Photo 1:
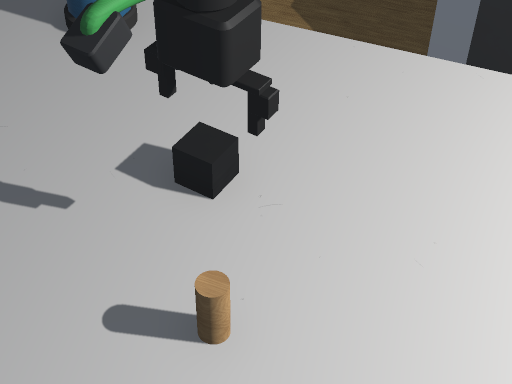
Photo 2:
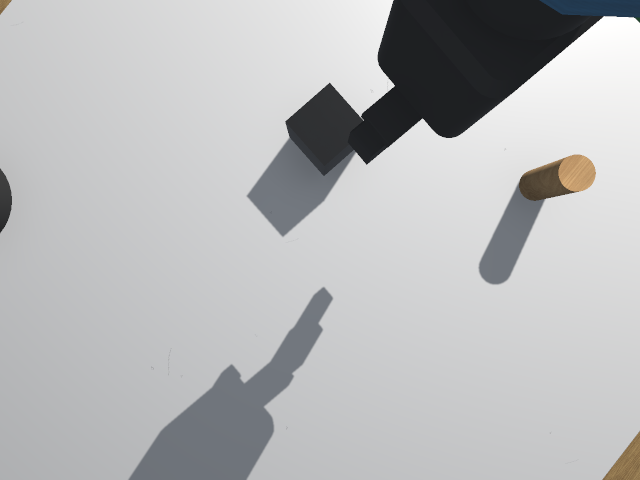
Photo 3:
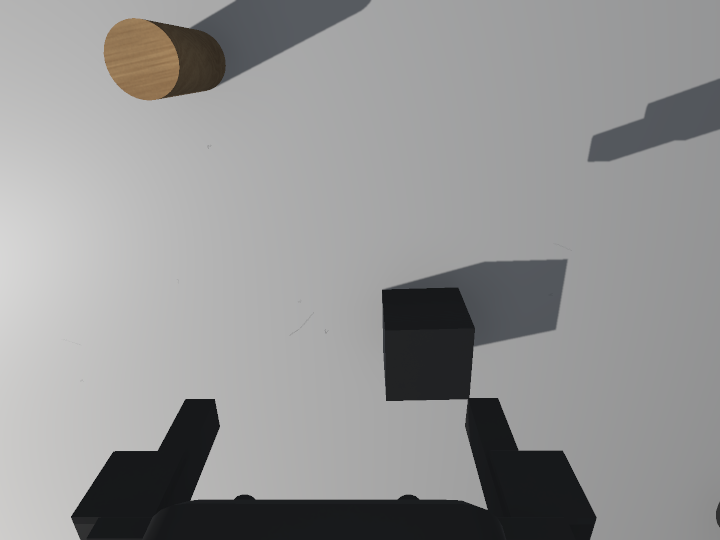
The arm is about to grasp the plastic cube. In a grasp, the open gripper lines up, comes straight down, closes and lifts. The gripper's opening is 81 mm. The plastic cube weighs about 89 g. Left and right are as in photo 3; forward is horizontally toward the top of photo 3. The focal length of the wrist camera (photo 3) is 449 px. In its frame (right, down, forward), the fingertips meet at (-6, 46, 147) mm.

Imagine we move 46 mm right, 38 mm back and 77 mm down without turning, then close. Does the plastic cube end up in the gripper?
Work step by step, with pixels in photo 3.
Open fingertips: (360, 364) and (517, 363)
Their height above the table: 53 mm
Way in: clear.
Between the pads: nothing. They close 6 mm short of it.
Answer: No
